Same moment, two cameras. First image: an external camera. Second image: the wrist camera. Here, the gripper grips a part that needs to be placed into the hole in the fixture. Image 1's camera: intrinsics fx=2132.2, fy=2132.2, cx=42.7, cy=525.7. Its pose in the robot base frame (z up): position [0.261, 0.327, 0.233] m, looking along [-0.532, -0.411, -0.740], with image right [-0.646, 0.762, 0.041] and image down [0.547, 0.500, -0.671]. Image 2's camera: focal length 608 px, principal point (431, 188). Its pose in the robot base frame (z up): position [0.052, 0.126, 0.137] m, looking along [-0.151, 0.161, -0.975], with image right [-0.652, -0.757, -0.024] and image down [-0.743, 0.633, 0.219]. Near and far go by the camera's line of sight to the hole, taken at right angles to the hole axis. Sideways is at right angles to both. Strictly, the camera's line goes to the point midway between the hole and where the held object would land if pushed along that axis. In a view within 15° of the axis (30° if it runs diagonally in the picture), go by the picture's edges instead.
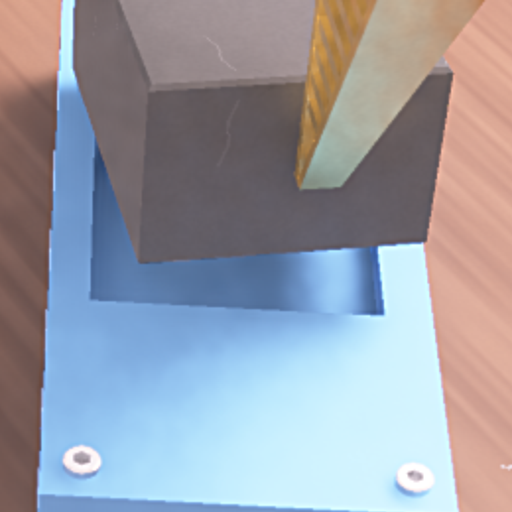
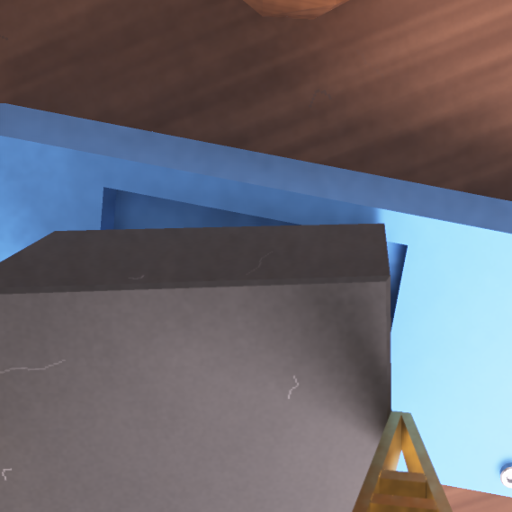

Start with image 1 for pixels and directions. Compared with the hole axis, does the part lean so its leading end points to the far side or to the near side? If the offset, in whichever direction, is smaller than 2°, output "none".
near side
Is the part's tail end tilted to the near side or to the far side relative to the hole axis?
far side
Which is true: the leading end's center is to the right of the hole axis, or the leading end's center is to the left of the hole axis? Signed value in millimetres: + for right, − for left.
0.3
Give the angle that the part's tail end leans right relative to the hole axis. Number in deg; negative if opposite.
-2
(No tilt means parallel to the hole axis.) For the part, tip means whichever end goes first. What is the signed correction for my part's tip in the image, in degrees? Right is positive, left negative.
-2°
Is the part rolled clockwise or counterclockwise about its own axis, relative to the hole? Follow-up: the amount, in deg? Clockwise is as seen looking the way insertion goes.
counterclockwise, 11°
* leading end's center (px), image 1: (238, 153)
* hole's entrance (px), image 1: (232, 182)
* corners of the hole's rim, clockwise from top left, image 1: (96, 62), (359, 77), (385, 316), (89, 300)
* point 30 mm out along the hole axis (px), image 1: (255, 15)
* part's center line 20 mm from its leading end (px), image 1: (249, 32)
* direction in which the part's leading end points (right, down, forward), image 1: [-0.02, 0.76, 0.65]
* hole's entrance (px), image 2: (242, 319)
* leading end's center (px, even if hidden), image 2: (232, 334)
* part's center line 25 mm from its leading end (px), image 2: (196, 410)
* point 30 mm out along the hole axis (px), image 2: (175, 407)
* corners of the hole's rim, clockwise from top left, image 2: (103, 186), (407, 245), (369, 441), (88, 389)
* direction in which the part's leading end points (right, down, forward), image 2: [-0.10, -0.22, 0.97]
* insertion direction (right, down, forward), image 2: [0.02, -0.22, 0.98]
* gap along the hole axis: 5.5 mm
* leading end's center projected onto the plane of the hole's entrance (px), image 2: (242, 321)
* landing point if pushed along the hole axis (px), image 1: (234, 182)
